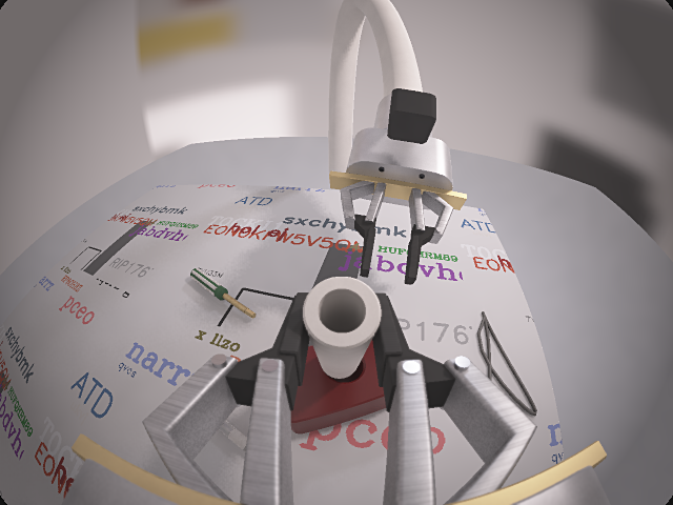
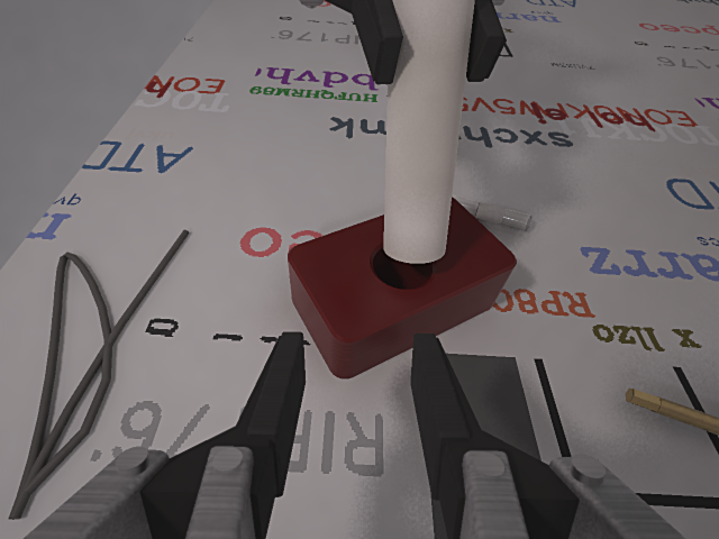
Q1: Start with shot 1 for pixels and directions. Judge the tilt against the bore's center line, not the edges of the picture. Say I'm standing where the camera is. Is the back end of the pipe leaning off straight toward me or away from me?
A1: Toward
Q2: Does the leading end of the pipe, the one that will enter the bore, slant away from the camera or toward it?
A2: away
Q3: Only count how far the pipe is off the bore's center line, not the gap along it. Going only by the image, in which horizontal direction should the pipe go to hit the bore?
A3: Rightward
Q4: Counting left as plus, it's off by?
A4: 3 mm
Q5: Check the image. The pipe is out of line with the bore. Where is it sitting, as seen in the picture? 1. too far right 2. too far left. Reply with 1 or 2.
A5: 2
